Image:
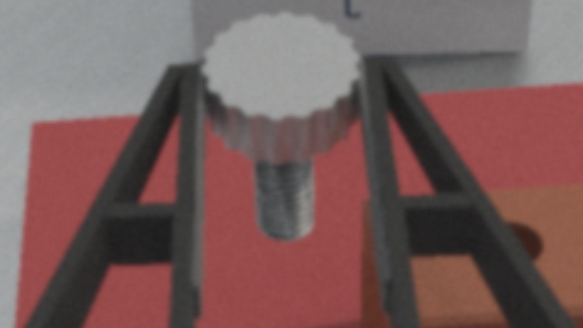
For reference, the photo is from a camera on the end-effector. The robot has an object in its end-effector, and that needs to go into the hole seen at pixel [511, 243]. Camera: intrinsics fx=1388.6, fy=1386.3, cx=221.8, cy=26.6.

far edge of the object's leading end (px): [287, 199]
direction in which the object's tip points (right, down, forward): [0.05, 0.76, 0.65]
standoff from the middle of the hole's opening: 2.2 mm
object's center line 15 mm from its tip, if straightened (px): [282, 136]
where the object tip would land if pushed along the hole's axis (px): [285, 232]

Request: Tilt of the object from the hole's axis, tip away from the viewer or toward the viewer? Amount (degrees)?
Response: 4.7 deg away

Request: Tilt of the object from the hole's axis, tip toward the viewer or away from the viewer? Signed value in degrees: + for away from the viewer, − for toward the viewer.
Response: 4.7

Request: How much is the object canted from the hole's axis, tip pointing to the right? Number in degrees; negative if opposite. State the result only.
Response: -0.7
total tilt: 4.8 deg
